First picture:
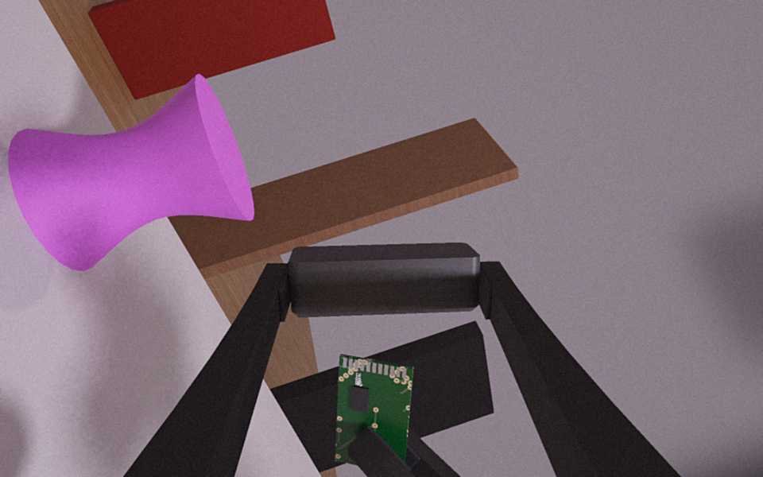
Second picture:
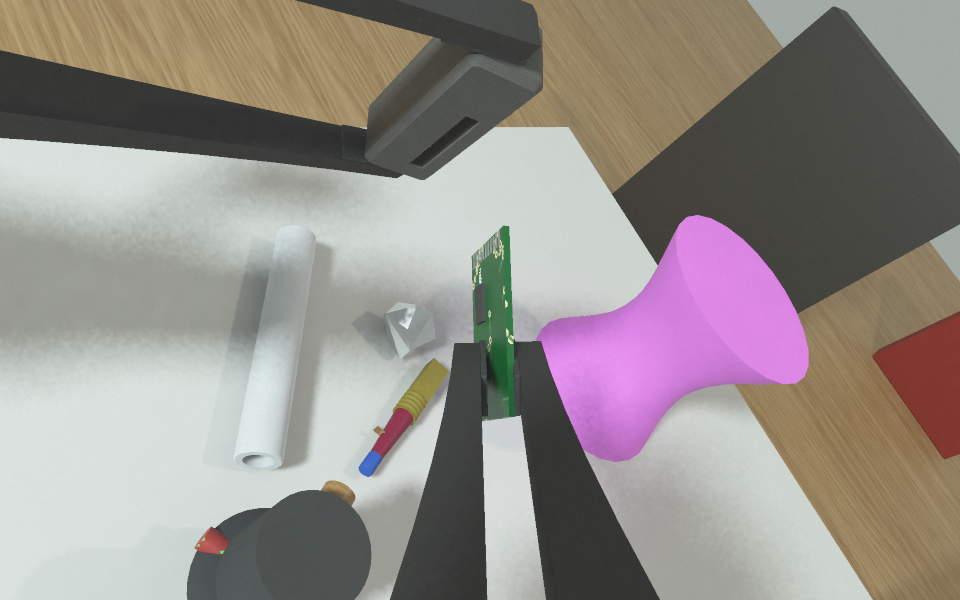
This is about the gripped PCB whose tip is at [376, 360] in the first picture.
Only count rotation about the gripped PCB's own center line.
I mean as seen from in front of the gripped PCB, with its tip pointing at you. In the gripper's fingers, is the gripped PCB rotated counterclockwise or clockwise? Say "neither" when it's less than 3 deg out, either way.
counterclockwise
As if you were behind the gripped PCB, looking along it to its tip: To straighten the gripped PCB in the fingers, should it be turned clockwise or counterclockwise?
counterclockwise
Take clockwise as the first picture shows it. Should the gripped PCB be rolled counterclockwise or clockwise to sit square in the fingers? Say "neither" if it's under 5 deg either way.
clockwise
